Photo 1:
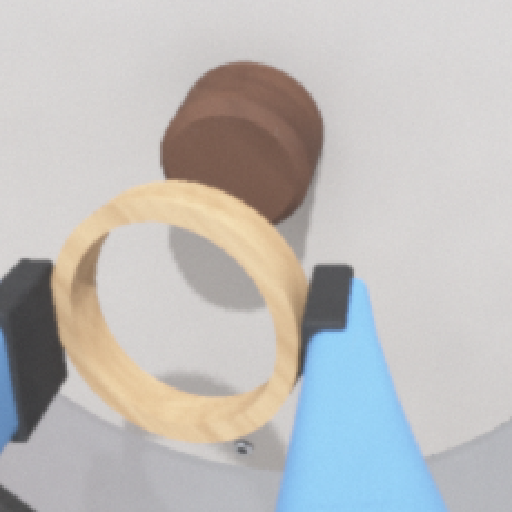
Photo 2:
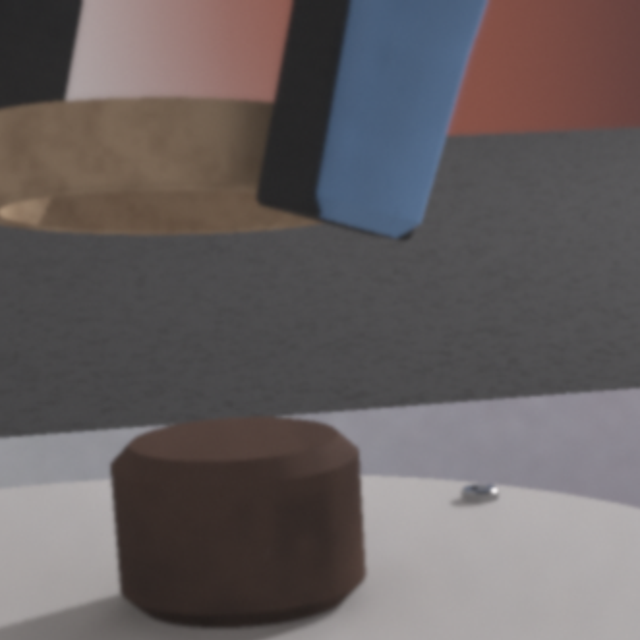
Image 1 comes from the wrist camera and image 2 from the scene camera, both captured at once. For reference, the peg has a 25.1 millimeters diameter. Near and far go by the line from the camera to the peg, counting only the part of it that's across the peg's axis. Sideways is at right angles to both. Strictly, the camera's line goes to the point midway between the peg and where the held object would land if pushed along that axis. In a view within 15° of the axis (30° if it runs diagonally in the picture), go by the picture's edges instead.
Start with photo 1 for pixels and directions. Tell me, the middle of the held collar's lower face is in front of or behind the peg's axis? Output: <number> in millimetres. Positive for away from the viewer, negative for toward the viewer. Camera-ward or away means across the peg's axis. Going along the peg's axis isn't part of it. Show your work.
Photo 1: leading end at (191, 303), peg at (230, 173)
Photo 2: leading end at (166, 212), peg at (234, 438)
Let g be the gap along the axis, d the offset away from photo 1's camera, and s the offset to the right in photo 1
s ≈ 2.7 mm
In photo 1 it looks 19.5 mm out along the axis: 0.58 g + 0.81 d - 0.01 s = 19.5
In photo 2 it looks 22.1 mm out along the axis: 0.98 g - 0.1 d - 0.18 s = 22.1
Solving: g = 23.8 mm, d = 7.1 mm
Final answer: 7.1
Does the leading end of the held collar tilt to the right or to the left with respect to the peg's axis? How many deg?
right, 11°
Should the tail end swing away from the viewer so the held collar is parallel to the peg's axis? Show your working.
Leading end at (191, 303)
10 mm back along its center line: (163, 334)
If it were straight, that would be at (172, 348)
The difference has a component of 7.3 px toward the viewer
At about 5.09 px/mm, that's 7.3 / 5.09 = 1.4 mm
Its tail end leans asin(1.4 / 10) = 8° that way, so its leading end points away from the viewer
Final answer: yes
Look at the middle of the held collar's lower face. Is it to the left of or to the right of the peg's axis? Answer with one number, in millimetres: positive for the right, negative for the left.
2.7
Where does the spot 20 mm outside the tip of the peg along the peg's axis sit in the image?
(196, 246)
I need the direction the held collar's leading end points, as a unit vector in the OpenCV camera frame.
[0.22, -0.29, 0.93]
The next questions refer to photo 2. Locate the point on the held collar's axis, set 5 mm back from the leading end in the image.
(164, 160)
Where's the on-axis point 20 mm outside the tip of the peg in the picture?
(220, 241)
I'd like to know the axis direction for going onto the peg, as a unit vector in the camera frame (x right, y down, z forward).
[0.02, 0.97, 0.26]
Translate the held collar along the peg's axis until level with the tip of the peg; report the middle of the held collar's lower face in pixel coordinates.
(184, 453)
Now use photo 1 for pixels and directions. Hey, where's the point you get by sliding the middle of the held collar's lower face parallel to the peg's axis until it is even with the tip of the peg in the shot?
(231, 212)
